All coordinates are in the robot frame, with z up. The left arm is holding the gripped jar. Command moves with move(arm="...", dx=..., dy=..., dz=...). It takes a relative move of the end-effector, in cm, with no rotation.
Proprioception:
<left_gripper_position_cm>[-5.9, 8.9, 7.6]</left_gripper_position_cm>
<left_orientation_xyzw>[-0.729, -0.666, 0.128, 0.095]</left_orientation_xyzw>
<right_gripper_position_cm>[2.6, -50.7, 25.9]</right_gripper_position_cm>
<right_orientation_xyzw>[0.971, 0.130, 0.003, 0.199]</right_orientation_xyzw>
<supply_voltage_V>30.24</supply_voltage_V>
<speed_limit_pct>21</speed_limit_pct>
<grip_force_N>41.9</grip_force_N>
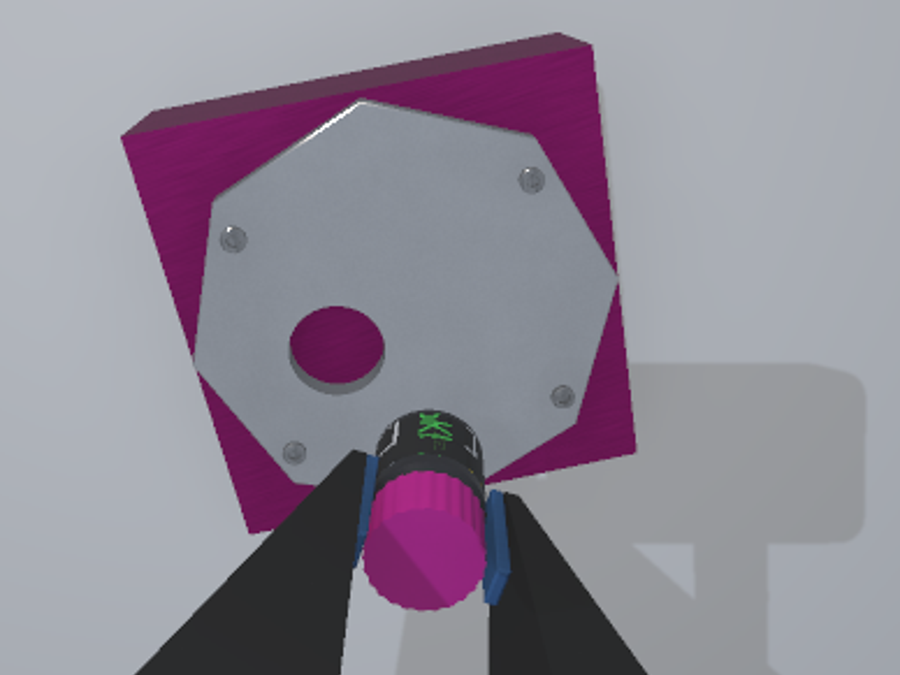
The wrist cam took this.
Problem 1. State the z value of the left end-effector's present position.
7.6 cm
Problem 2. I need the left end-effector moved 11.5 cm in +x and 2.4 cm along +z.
move(arm="left", dx=11.5, dy=0.0, dz=2.4)
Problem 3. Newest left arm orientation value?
[-0.729, -0.666, 0.128, 0.095]
